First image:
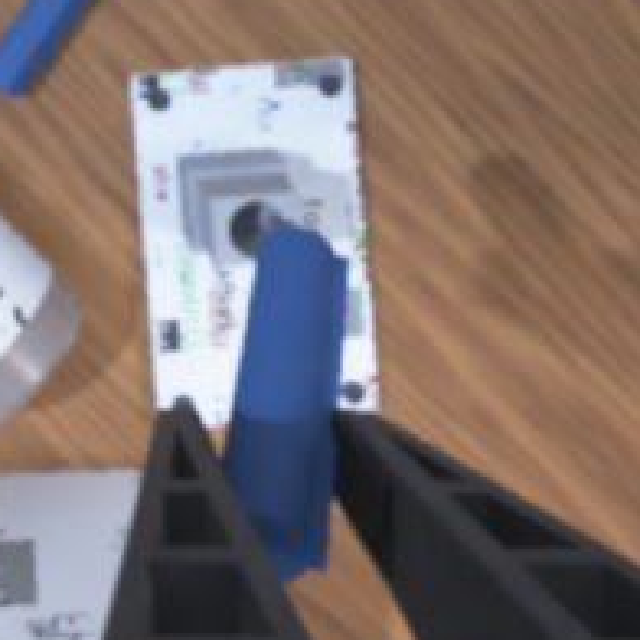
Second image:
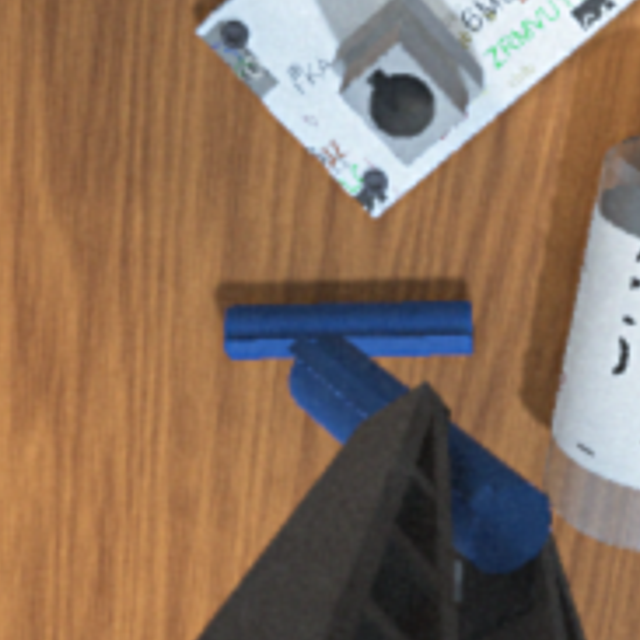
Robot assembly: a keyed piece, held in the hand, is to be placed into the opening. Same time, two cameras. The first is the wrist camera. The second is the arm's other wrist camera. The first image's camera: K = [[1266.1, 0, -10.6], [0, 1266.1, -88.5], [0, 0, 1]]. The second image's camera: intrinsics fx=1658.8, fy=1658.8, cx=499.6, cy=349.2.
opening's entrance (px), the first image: [256, 229]
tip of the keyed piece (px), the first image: [297, 254]
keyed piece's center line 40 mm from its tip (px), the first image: [267, 481]
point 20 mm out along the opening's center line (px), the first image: [279, 259]
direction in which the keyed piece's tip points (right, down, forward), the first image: [0.29, -0.43, 0.85]
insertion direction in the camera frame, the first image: [0.00, -0.02, 1.00]
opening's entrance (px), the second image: [402, 106]
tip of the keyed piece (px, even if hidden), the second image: [324, 373]
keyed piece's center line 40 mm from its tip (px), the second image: [470, 495]
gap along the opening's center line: 72.0 mm
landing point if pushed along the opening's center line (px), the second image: [363, 200]
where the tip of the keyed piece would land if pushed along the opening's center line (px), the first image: [210, 150]

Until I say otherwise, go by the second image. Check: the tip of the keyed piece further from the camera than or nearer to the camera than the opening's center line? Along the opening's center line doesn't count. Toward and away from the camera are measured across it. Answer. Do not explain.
further

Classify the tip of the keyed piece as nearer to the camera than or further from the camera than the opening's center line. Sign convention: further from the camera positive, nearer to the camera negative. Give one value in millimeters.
18.2

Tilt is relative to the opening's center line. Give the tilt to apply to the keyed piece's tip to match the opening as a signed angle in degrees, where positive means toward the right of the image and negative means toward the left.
+30°

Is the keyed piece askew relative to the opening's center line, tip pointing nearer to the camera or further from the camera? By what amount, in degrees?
further, 8 degrees

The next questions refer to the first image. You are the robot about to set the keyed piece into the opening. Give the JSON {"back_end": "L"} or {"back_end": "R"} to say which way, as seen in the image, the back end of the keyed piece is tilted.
{"back_end": "L"}

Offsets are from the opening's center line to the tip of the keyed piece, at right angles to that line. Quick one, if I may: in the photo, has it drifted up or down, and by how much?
Up, 15.9 mm

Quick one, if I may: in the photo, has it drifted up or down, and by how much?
Up, 15.9 mm
